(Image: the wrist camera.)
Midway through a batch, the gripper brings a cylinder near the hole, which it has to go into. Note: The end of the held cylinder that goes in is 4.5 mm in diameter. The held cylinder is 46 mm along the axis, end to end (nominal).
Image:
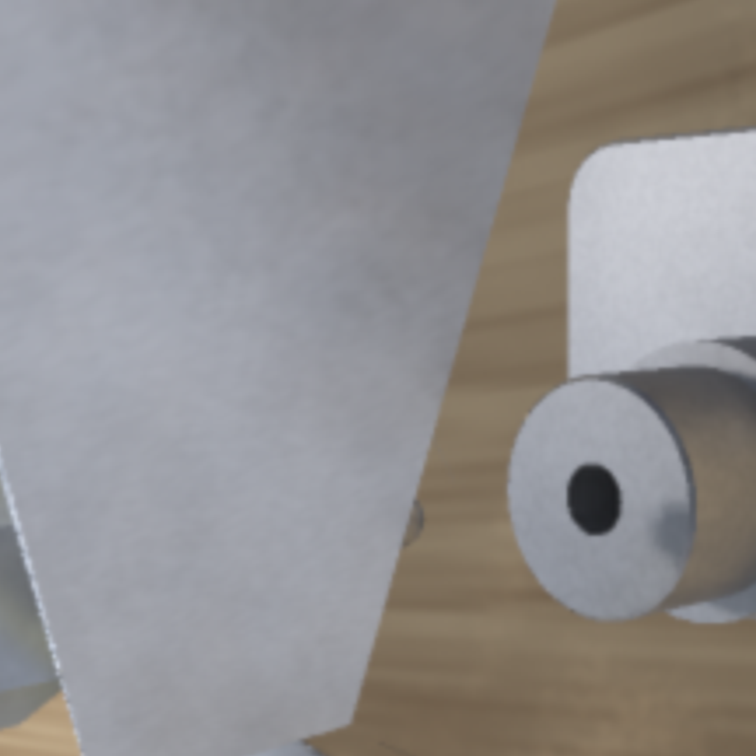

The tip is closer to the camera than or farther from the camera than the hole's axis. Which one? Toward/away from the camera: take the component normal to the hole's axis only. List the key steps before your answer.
Tip at (415, 515), hole at (593, 499)
Gap along the axis ≈ 14.9 mm
Pushed straight in, it lands at (554, 494)
Its miss has a component of 37.8 px farther from the camera
Scale that way ≈ 9.42 px/mm
Offset = 37.8 / 9.42 = 4.0 mm
Answer: Farther

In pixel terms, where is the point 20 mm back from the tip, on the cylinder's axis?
(193, 550)

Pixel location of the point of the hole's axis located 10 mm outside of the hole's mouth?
(502, 514)

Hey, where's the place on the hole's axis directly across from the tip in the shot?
(454, 521)

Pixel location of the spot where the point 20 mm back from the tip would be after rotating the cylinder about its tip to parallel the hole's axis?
(194, 549)

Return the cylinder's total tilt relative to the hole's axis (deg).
0
